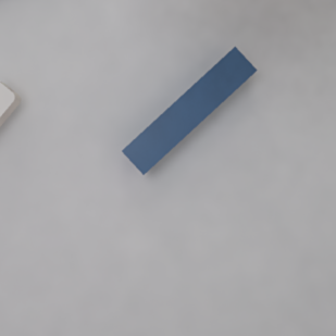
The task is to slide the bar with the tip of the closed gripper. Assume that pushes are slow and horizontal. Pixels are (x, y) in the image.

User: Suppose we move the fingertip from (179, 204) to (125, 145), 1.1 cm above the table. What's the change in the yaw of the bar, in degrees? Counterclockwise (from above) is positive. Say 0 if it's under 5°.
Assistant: -29
